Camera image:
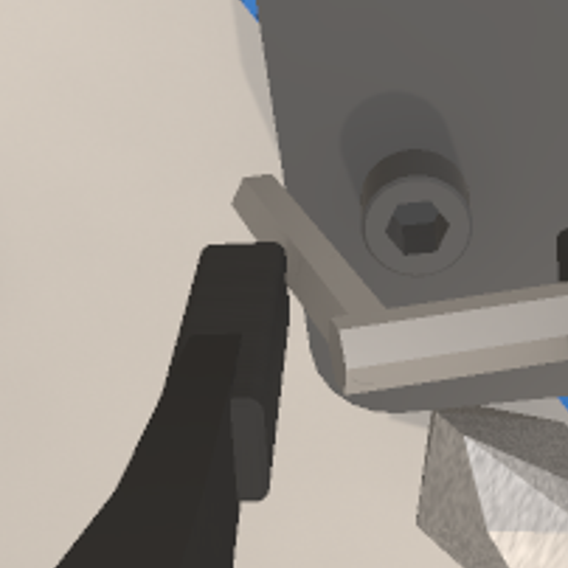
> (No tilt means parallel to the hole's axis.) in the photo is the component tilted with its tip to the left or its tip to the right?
left
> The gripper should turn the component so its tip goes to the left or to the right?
So the tip goes to the right.
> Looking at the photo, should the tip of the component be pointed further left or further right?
It should be pointed further right.
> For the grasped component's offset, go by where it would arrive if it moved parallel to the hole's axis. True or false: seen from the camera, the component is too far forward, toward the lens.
True
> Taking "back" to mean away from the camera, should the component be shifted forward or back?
back
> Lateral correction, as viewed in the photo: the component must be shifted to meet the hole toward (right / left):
Right
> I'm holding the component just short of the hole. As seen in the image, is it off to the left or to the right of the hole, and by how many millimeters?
To the left, 16 mm
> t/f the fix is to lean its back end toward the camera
false
